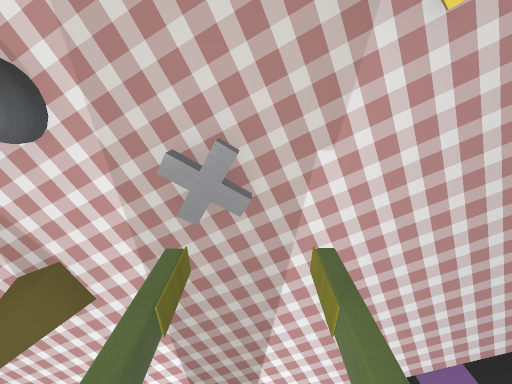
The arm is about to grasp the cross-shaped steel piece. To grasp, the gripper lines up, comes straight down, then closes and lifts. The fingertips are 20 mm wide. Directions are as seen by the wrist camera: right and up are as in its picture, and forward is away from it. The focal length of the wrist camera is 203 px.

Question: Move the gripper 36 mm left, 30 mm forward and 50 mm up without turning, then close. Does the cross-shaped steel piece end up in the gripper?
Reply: Yes.

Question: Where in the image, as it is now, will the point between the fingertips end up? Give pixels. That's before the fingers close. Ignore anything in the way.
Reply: (206, 183)

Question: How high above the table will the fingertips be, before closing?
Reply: 6 mm

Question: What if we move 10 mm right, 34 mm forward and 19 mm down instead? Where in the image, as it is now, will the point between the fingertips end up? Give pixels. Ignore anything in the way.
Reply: (263, 268)

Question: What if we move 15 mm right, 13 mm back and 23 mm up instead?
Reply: (274, 226)

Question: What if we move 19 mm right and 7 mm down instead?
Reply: (278, 269)
